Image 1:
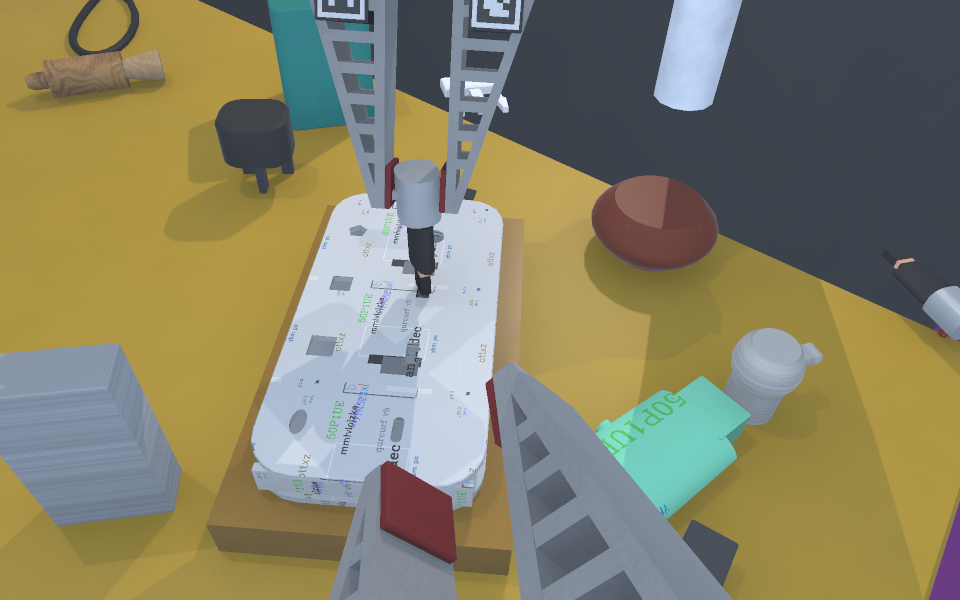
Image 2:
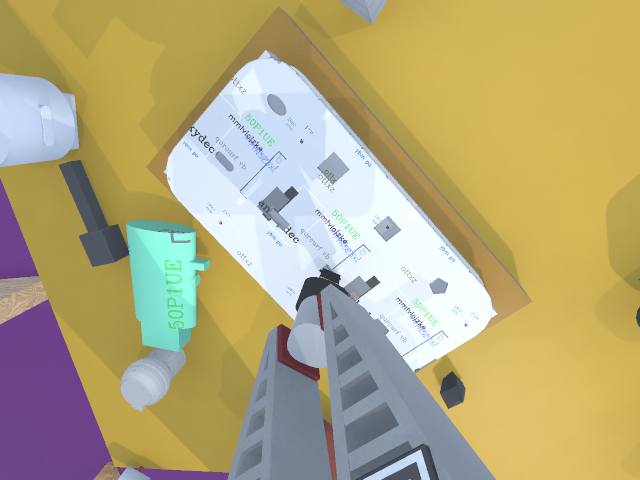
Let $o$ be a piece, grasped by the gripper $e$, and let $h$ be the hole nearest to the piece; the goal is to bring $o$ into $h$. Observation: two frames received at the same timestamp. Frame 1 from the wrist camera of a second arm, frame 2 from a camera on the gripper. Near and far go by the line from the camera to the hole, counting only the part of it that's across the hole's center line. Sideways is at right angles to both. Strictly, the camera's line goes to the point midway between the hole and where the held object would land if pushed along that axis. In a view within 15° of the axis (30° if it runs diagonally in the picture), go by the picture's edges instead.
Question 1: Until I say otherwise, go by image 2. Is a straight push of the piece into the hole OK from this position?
Not yet. Tilt the piece's rear end 4° to the left, pivoting on its tip. Twist it 24° clockwise, as seen from its rear end. Then push it straight in.
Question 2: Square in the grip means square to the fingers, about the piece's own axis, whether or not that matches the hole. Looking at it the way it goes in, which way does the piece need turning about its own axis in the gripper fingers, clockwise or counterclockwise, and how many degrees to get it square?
24° clockwise
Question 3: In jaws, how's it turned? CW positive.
-24°
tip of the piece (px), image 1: (423, 288)
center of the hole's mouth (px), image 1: (423, 289)
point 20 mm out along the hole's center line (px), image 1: (422, 252)
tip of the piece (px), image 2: (330, 275)
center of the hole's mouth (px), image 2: (330, 274)
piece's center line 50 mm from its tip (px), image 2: (315, 338)
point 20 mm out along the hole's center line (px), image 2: (321, 294)
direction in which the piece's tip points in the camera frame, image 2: [0.11, -0.34, 0.93]
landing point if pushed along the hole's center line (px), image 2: (330, 274)
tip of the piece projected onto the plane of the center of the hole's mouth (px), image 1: (423, 289)
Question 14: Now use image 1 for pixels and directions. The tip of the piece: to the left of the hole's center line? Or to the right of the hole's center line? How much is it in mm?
0 mm
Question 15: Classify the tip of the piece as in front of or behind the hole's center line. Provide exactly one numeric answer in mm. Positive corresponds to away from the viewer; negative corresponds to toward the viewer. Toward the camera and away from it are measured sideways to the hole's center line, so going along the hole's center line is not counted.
0
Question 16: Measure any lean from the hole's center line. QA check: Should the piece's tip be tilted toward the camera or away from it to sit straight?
The tip should be tilted 4° away from the camera.
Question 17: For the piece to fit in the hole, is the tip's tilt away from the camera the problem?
No
